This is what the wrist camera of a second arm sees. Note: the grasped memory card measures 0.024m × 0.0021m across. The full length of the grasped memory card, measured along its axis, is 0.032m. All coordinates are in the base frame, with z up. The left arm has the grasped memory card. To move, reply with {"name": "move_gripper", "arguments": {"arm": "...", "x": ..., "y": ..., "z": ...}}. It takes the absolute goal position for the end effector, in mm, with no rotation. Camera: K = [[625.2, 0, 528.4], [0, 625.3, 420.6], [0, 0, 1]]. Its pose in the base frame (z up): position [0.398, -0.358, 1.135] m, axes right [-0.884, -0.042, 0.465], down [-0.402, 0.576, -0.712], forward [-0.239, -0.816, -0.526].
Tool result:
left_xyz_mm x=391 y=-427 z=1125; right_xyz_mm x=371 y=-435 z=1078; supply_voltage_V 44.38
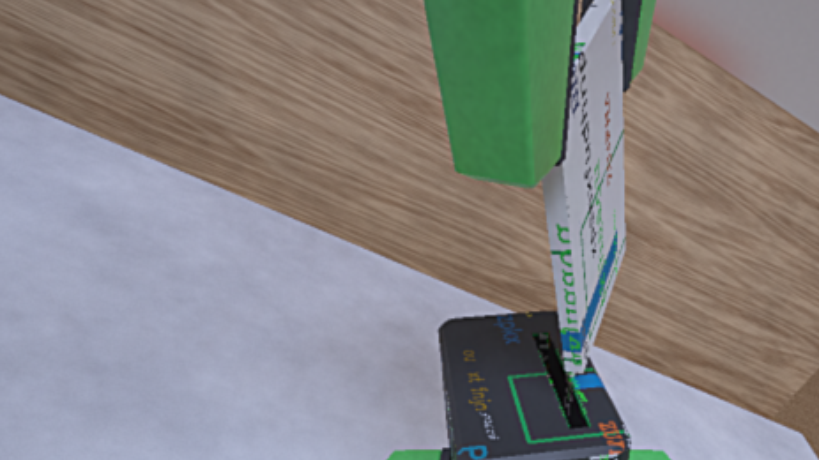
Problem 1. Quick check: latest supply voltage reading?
44.38 V
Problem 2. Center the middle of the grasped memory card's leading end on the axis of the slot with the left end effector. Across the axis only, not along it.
{"name": "move_gripper", "arguments": {"arm": "left", "x": 395, "y": -425, "z": 1123}}
